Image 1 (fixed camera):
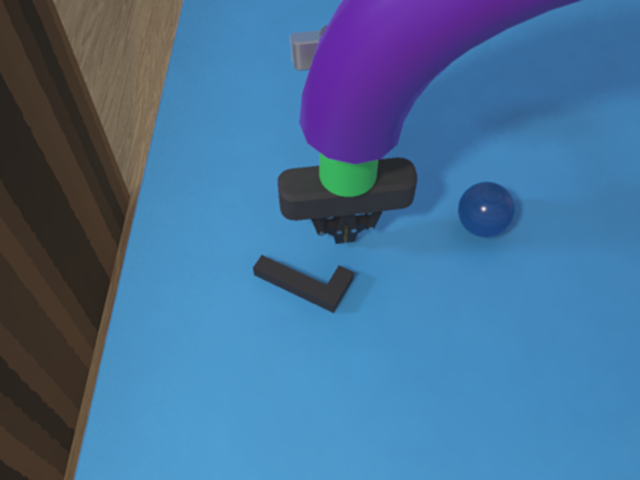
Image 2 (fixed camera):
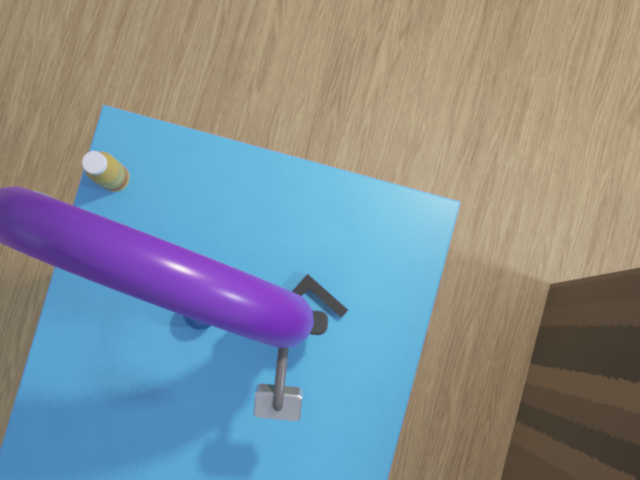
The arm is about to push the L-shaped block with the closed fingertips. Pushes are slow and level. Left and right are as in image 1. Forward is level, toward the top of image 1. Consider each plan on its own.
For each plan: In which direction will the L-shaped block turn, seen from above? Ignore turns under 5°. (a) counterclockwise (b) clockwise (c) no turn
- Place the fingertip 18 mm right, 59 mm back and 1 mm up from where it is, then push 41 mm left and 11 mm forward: c
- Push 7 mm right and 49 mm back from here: b
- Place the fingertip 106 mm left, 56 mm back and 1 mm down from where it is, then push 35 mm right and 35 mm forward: b
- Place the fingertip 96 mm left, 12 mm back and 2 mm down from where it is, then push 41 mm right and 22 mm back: c
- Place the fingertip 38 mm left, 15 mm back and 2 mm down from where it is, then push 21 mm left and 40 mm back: a
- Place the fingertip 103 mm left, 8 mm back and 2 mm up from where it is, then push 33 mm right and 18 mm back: c
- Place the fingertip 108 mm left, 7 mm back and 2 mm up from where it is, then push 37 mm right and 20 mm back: c
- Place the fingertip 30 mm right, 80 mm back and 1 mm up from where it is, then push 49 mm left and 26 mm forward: c
